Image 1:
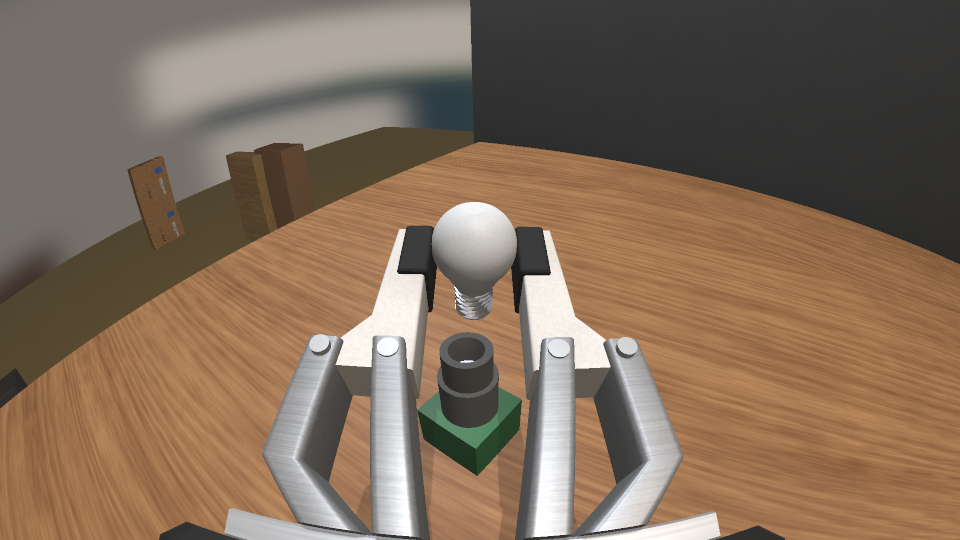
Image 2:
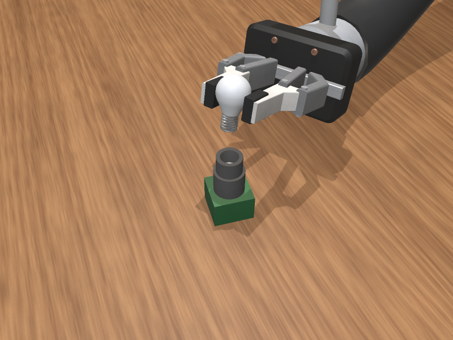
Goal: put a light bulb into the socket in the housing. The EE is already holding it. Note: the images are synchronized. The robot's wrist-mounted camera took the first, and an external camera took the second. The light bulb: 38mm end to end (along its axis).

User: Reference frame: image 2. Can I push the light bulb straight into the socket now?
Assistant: Not yet. Tilt the light bulb's top 6 deg left and 13 deg towards the camera, pivoting on its bottom. Shift the light bulb 0.9 mm right and 4.5 mm towards the camera. Then push it straight in.
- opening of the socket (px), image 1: (466, 349)
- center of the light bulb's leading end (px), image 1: (473, 306)
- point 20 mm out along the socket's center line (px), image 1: (463, 304)
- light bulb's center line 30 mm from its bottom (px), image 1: (474, 233)
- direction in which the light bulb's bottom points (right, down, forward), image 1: [-0.02, 0.71, 0.71]
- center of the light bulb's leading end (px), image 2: (228, 128)
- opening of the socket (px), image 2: (229, 156)
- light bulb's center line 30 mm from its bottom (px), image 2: (234, 86)
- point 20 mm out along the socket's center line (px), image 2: (229, 134)
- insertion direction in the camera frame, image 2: [-0.01, 0.71, 0.70]
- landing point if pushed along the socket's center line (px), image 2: (228, 152)
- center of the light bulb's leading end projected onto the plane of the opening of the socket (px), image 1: (475, 355)
